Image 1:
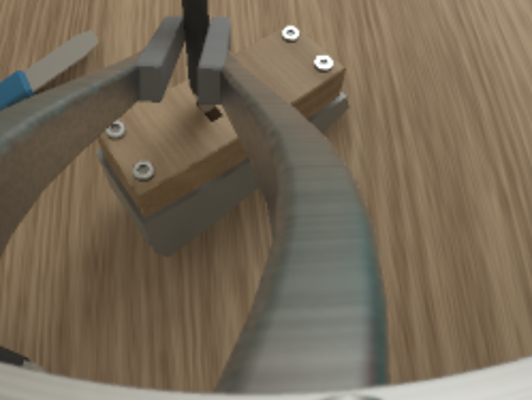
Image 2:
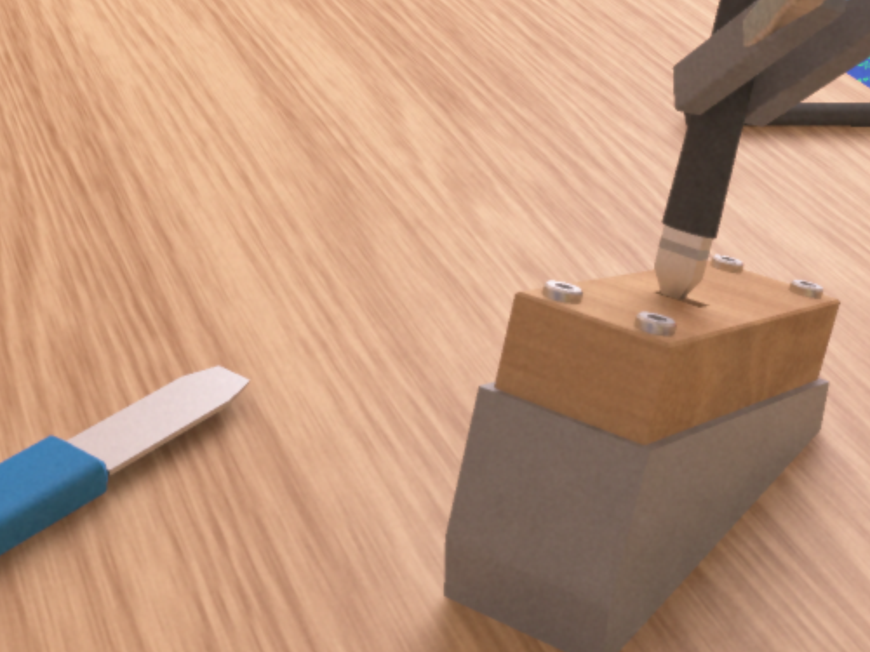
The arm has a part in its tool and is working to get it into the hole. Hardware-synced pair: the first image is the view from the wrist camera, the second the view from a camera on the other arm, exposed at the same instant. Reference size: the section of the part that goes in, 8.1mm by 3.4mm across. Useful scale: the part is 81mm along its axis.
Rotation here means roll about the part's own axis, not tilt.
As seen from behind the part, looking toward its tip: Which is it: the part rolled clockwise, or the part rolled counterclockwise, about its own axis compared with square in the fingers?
counterclockwise

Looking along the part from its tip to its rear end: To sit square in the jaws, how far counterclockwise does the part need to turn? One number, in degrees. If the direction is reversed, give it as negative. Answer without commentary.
28.9

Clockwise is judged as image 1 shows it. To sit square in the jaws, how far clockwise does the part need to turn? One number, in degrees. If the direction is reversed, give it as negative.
28.9

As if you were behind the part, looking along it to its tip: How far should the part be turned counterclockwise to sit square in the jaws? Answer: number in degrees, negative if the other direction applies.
-28.9
